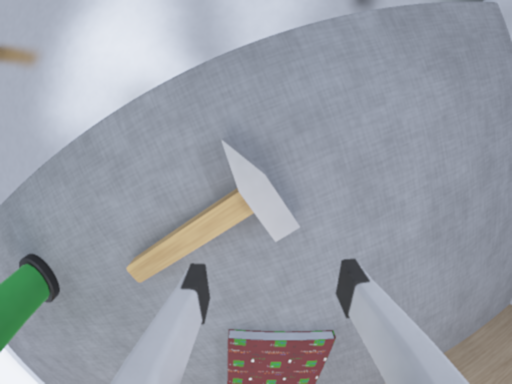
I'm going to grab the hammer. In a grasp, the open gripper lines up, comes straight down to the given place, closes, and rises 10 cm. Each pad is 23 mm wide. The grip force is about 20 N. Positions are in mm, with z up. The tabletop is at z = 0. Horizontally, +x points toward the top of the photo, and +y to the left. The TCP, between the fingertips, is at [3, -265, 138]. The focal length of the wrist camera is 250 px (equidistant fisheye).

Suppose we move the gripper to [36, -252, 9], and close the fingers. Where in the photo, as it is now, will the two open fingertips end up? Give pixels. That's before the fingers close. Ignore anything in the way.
[215, 176] and [289, 174]

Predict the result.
It's held firmly, and lifts cleanly.

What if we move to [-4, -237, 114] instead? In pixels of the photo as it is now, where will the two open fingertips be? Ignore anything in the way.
[174, 267] and [285, 268]

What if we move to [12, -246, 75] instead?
[197, 224] and [292, 223]
